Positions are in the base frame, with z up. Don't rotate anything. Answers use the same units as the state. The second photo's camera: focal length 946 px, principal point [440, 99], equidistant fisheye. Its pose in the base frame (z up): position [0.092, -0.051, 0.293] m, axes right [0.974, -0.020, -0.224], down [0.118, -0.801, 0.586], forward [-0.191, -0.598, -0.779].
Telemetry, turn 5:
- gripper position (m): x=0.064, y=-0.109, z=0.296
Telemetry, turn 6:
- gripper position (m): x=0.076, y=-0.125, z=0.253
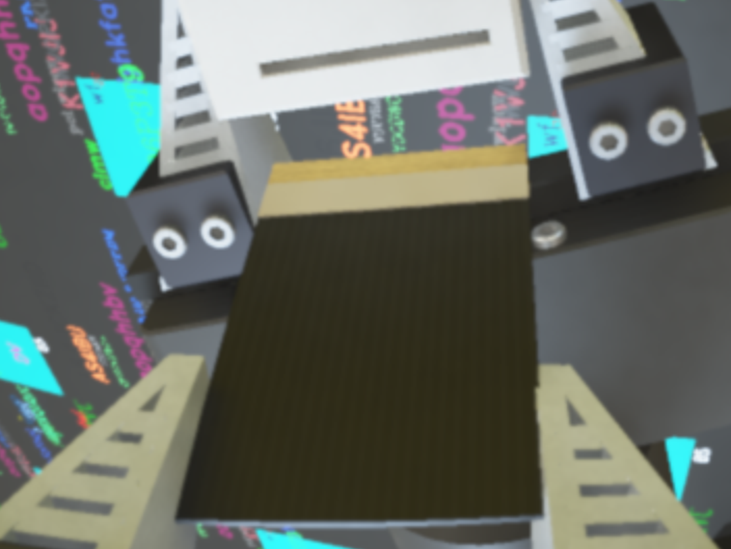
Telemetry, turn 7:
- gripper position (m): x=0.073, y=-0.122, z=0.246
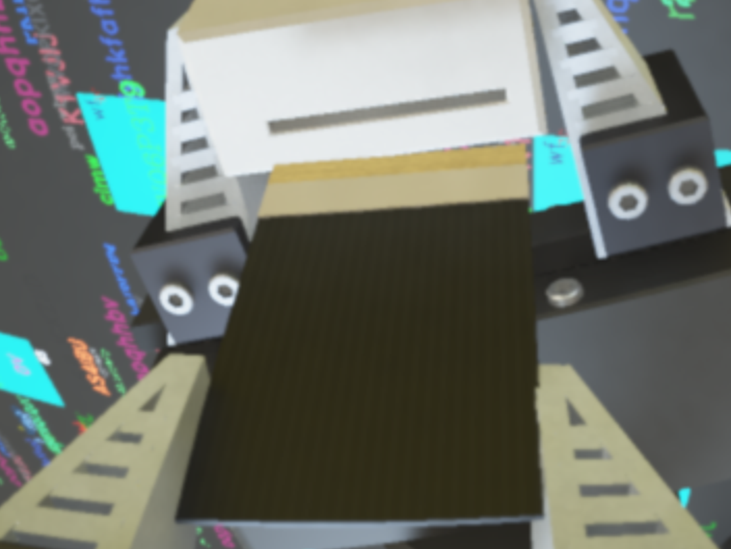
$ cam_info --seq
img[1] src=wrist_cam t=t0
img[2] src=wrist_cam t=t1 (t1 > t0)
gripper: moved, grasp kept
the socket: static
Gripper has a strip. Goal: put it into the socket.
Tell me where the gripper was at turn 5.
x=0.064, y=-0.109, z=0.296
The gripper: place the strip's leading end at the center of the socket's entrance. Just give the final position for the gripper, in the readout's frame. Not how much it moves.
x=0.069, y=-0.123, z=0.237
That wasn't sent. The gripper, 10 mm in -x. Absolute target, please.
x=0.063, y=-0.122, z=0.246
